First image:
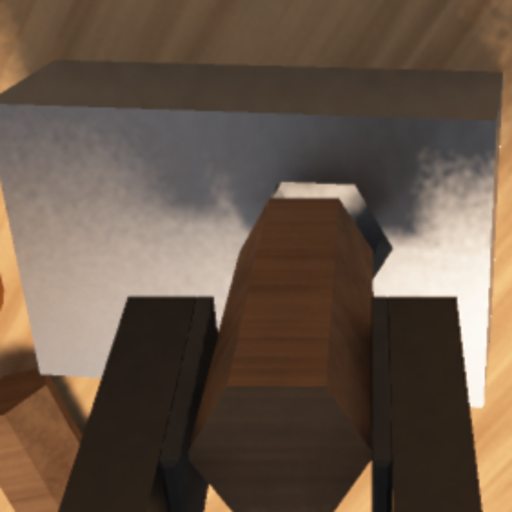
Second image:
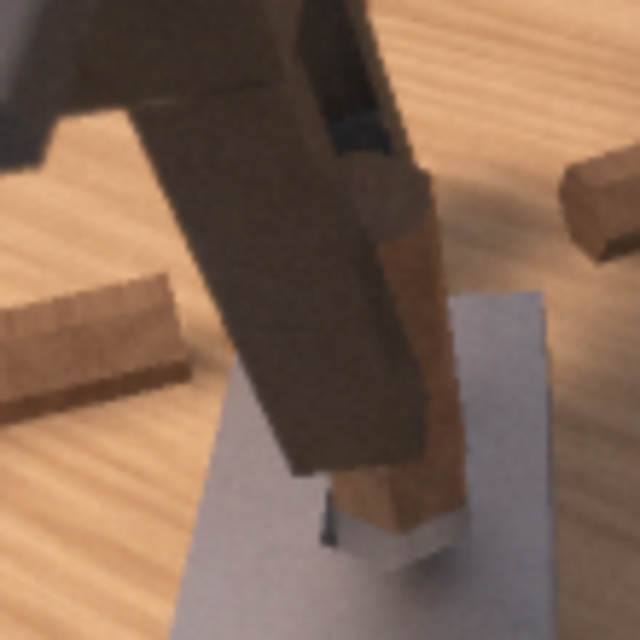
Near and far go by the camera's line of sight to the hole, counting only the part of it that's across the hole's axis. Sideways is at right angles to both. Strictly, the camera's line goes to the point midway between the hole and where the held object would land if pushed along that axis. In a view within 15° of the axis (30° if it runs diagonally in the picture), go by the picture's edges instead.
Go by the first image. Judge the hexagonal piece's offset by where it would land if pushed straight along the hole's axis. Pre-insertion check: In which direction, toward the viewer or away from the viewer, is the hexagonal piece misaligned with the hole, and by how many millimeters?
Toward the viewer, 1 mm
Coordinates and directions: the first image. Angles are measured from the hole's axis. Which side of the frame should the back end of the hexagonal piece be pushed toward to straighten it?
Left
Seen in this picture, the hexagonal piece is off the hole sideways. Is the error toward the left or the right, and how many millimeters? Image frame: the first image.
Toward the left, 1 mm
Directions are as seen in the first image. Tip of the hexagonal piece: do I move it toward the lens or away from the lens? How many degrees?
Toward the lens, 4.0°
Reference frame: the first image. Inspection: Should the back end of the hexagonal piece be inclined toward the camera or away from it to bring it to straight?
The back end should be inclined 4.0° away from the camera.
